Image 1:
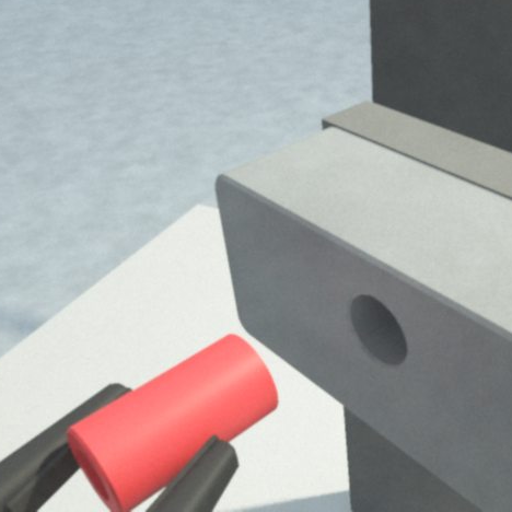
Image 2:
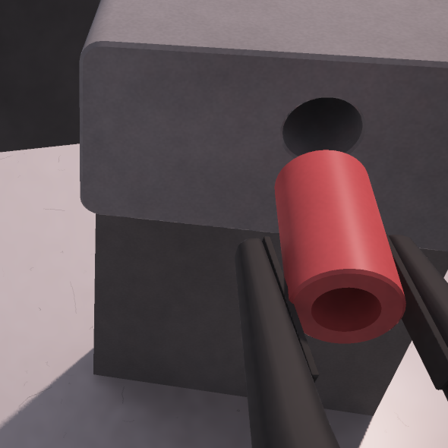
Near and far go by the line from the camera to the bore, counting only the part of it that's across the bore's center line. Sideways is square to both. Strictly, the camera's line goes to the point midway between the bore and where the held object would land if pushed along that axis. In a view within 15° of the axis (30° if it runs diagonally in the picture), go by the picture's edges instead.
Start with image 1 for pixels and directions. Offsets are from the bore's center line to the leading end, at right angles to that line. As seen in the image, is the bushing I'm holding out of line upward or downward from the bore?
upward

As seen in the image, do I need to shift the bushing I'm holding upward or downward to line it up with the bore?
downward

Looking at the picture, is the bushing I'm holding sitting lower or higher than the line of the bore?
higher
